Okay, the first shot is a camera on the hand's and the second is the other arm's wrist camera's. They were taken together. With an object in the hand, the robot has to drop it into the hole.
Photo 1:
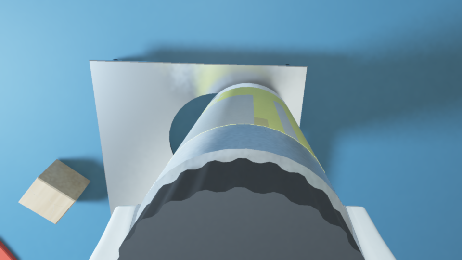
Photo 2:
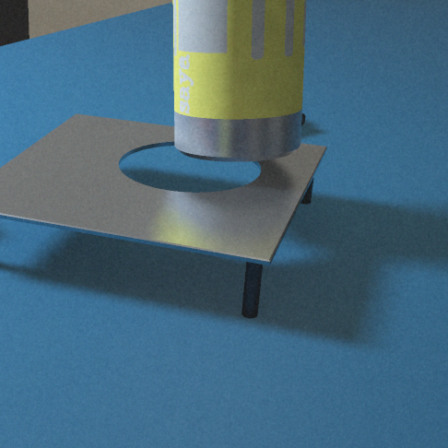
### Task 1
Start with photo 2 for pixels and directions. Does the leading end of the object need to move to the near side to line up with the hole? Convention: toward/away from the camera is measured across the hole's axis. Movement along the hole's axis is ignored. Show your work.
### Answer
Photo 2: leading end at (237, 149), hole at (189, 165)
Photo 1: leading end at (247, 127), hole at (217, 139)
Let g be the gap along the axis, d the offset away from photo 2's camera, and s the offset to the right in photo 2
s ≈ 17.2 mm
In photo 2 it looks 6.6 mm out along the axis: 0.94 g + 0.35 d - 0.01 s = 6.6
In photo 1 it looks -7.1 mm out along the axis: 0.41 g - 0.88 d - 0.23 s = -7.1
Solving: g = 5.0 mm, d = 5.9 mm
=> Yes
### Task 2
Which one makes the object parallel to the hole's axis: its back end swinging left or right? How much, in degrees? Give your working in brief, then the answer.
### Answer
Leading end at (237, 149)
50 mm back along its center line: (239, 9)
If it were straight, that would be at (248, 12)
The difference has a component of 9.0 px left
At about 2.88 px/mm, that's 9.0 / 2.88 = 3.1 mm
Its back end leans asin(3.1 / 50) = 4° that way, so its leading end points right
=> 4 deg right
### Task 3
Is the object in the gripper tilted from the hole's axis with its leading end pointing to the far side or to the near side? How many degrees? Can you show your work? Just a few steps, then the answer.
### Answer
Leading end at (237, 149)
50 mm back along its center line: (239, 9)
If it were straight, that would be at (248, 12)
The difference has a component of 3.8 px to the far side
At about 0.57 px/mm, that's 3.8 / 0.57 = 6.7 mm
Its back end leans asin(6.7 / 50) = 8° that way, so its leading end points to the near side
=> 8 deg to the near side
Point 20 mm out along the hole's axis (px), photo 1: (217, 156)
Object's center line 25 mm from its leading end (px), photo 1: (246, 142)
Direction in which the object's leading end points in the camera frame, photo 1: [0.06, -0.27, 0.96]
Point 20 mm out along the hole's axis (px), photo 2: (192, 112)
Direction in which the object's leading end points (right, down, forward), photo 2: [0.03, 0.94, 0.34]
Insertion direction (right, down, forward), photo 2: [-0.01, 0.88, 0.47]
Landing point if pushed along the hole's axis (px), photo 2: (236, 162)
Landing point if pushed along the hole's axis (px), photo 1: (246, 123)
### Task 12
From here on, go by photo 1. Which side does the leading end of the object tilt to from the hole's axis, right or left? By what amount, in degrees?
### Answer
5 deg right
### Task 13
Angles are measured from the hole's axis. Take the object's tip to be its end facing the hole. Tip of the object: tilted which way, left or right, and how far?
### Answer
5° to the right
